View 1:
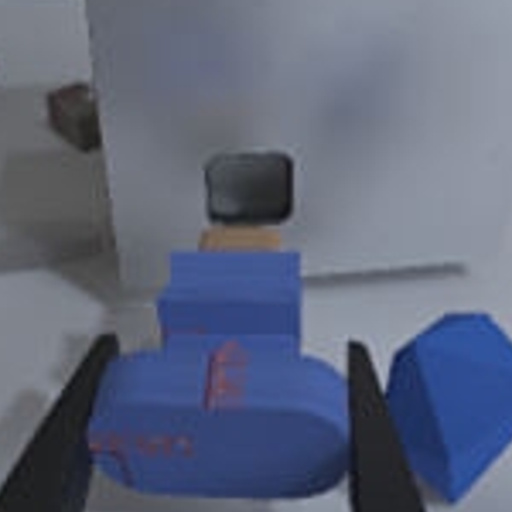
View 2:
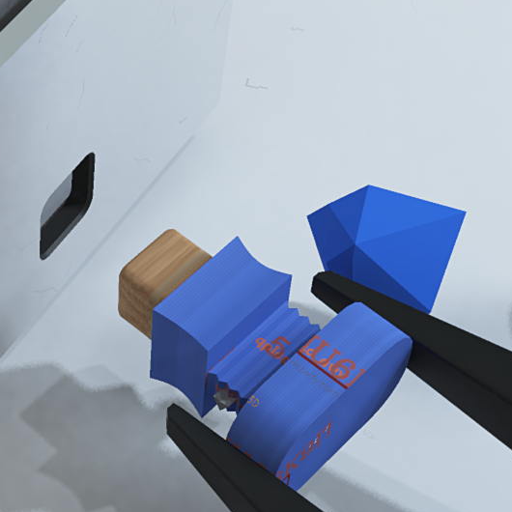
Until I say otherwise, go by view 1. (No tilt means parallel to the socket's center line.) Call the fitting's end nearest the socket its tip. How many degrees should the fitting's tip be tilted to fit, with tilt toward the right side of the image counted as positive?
-10°

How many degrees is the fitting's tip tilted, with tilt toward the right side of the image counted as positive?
10°

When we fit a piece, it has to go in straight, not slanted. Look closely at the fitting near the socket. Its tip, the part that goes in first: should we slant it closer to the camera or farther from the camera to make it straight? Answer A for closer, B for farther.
A

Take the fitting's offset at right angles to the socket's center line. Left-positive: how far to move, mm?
-3.7 mm

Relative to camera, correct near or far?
Near

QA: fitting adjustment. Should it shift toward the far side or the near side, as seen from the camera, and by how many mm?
Near side, 1.8 mm

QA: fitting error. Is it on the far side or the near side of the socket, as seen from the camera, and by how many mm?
Far side, 1.8 mm
